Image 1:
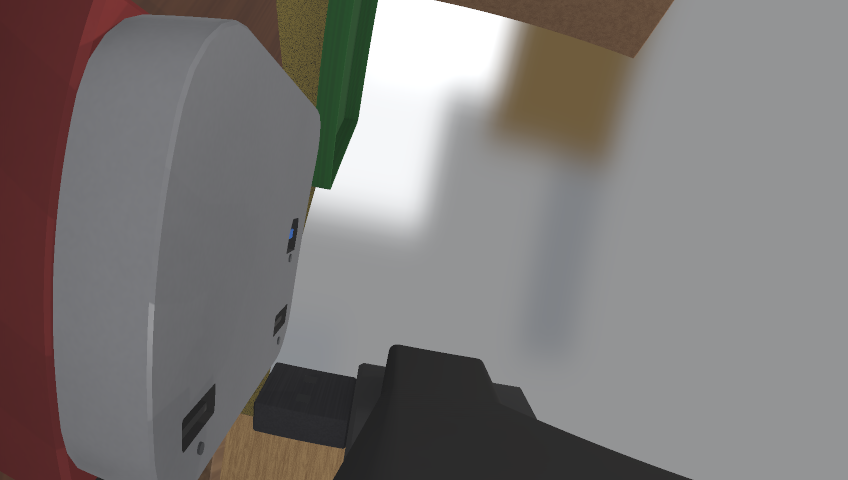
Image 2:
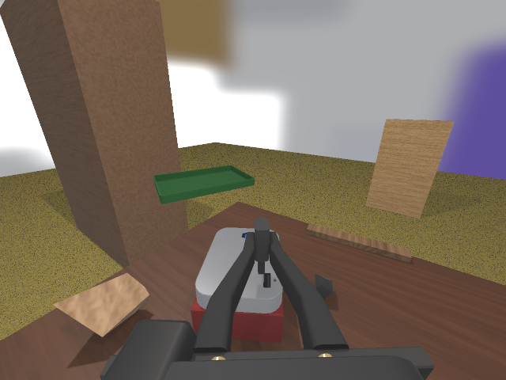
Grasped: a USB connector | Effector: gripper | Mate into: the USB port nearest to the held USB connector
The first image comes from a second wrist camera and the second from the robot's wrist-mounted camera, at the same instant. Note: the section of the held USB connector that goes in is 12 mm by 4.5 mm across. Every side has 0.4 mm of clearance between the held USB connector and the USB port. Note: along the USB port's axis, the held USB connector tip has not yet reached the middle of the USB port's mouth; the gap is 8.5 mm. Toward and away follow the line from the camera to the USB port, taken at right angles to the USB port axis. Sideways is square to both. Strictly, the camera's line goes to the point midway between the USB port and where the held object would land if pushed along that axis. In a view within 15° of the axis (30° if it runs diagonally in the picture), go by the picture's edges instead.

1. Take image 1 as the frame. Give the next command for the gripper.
Roll the USB connector 4.8 degrees clockwise, as seen from its rear end. Shift the USB connector 5.3 mm toward the bottom of the picture. Then slide it straight in.
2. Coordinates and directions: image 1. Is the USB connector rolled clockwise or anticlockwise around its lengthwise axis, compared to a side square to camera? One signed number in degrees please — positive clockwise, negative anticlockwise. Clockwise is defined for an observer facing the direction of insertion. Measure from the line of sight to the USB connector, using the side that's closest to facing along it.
-32.4
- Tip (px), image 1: (264, 393)
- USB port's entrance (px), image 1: (199, 416)
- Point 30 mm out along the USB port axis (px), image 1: (414, 460)
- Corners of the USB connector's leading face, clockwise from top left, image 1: (276, 360), (274, 387), (252, 431), (253, 402)
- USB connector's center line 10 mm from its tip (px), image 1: (336, 408)
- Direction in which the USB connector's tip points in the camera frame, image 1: [-0.98, -0.18, -0.09]
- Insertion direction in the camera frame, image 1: [-0.98, -0.19, -0.09]
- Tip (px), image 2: (260, 267)
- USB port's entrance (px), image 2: (267, 280)
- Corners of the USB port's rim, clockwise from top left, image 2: (263, 272), (270, 273), (270, 288), (263, 287)
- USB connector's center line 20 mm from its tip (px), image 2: (261, 244)
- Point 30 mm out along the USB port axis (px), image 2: (268, 245)
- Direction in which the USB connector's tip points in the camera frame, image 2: [-0.01, 0.94, 0.35]
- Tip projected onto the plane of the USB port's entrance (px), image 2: (260, 276)
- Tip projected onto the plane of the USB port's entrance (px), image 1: (206, 379)
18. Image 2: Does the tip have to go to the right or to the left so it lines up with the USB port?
Right
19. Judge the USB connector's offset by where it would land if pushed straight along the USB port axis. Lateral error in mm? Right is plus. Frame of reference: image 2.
-4.8 mm
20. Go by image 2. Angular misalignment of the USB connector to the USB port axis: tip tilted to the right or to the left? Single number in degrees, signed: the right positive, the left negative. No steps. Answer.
+0.3
